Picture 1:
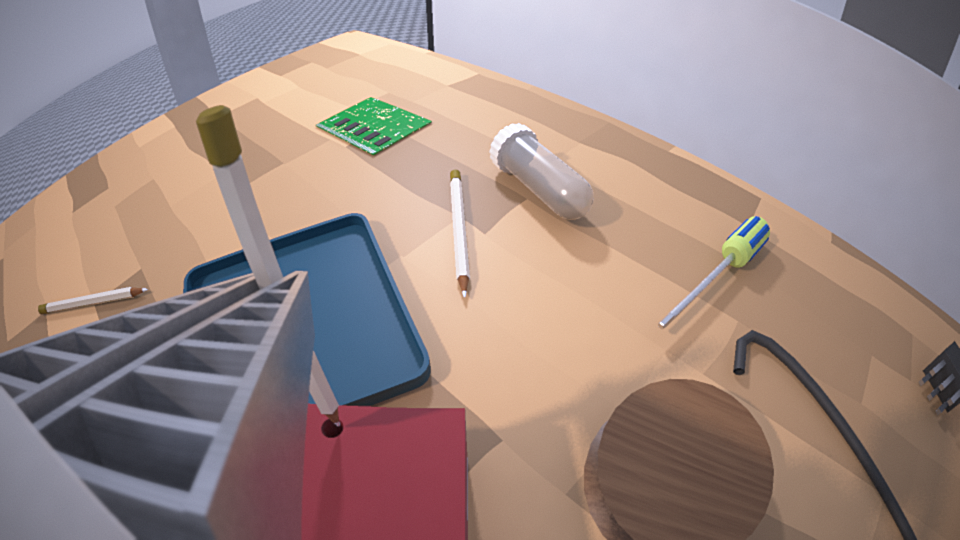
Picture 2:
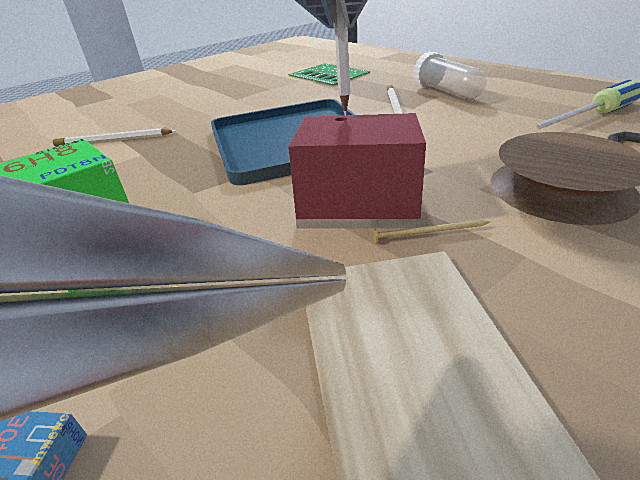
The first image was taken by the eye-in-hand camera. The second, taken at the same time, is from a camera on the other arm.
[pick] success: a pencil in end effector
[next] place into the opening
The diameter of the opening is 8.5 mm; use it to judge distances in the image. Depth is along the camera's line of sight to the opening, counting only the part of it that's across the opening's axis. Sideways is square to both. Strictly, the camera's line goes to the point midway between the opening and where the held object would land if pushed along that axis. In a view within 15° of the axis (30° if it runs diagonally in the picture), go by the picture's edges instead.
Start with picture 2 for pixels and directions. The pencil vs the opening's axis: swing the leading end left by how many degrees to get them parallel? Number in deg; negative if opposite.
+1

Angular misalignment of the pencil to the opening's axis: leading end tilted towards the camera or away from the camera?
Towards

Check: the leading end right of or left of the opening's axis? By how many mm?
2.8 mm right

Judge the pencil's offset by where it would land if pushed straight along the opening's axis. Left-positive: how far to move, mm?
2.8 mm
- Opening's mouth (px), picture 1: x=332, y=427
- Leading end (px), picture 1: x=338, y=425
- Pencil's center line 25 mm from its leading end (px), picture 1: x=317, y=384
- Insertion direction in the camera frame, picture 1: [0.00, 0.74, 0.67]
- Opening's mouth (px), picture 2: x=341, y=119
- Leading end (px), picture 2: x=345, y=115
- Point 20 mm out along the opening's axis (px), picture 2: x=340, y=86
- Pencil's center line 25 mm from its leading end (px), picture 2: x=343, y=73
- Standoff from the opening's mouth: 2.1 mm
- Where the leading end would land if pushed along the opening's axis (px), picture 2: x=345, y=119
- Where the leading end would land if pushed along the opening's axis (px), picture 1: x=339, y=427
